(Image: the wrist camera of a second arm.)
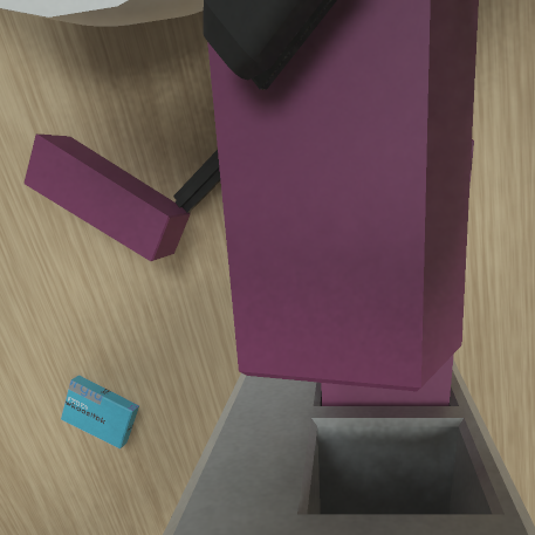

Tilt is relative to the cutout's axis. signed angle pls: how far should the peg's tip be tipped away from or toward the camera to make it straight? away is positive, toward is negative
+8°
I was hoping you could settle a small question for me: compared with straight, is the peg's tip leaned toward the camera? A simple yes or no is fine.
Yes
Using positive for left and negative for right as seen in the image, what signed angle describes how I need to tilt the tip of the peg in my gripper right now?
2°
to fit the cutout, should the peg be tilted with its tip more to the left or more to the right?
left
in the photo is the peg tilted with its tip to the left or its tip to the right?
right
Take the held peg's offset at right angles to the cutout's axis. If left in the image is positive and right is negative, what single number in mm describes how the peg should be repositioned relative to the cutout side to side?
-4 mm
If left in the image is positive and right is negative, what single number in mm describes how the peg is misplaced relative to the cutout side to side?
+4 mm
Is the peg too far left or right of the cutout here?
left
